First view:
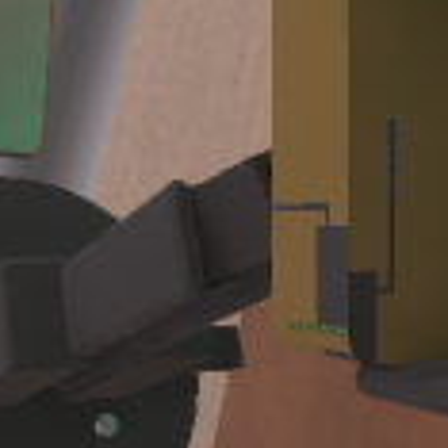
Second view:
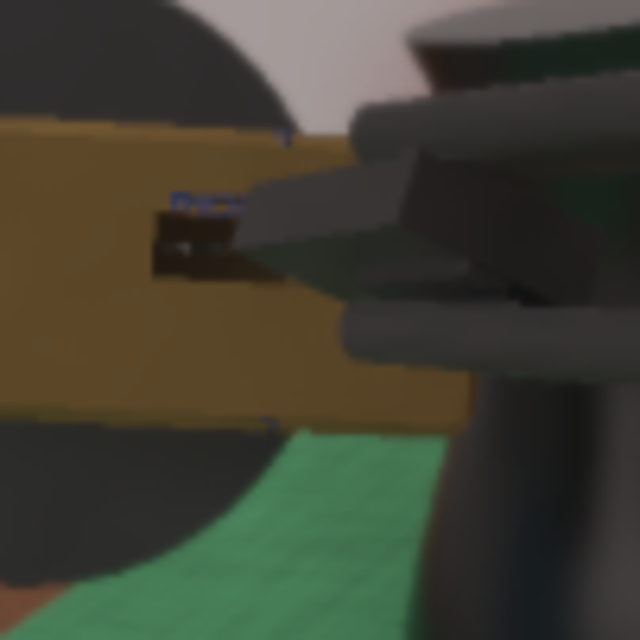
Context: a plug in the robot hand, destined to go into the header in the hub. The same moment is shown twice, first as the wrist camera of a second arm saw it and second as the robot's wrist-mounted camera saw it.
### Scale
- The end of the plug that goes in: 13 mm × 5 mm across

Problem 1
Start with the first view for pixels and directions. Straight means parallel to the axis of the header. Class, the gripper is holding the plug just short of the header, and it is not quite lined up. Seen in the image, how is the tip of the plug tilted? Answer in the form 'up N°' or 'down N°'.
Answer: up 15°

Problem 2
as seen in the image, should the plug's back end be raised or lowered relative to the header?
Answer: it should be raised.

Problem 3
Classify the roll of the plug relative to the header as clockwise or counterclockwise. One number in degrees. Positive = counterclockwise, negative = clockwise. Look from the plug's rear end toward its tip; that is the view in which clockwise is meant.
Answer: -19

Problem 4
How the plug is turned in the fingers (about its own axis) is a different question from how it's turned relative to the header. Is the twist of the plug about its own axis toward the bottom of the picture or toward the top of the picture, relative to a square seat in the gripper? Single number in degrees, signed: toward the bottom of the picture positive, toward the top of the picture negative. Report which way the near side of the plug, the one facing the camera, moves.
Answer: +20

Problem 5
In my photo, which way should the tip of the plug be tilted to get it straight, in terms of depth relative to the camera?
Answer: Toward the camera

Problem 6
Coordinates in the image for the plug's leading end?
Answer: [283, 197]

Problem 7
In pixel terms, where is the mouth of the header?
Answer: [333, 175]

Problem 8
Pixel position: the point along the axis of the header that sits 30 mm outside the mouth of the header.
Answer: [211, 180]

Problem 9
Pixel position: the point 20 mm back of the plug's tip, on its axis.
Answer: [202, 236]

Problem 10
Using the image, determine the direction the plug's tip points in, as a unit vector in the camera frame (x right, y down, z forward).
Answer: [0.45, -0.27, -0.85]

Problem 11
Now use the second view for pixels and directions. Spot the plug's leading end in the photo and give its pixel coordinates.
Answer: [312, 252]

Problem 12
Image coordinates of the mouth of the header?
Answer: [236, 248]

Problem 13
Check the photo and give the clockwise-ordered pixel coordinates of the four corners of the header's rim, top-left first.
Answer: [155, 211], [321, 219], [318, 286], [151, 278]

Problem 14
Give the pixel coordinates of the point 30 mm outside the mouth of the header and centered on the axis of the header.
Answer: [359, 243]

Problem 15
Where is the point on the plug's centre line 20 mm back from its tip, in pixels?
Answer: [490, 230]

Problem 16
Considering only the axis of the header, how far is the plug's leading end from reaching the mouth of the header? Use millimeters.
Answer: 11.5 mm

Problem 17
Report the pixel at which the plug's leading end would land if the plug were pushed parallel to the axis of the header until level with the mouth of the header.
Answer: [269, 253]

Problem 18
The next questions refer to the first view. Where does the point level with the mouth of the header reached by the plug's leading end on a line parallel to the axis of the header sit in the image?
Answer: [335, 197]

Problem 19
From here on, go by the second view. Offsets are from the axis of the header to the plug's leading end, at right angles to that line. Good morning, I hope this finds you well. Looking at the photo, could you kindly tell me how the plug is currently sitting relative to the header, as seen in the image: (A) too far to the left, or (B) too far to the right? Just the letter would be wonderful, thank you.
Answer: B
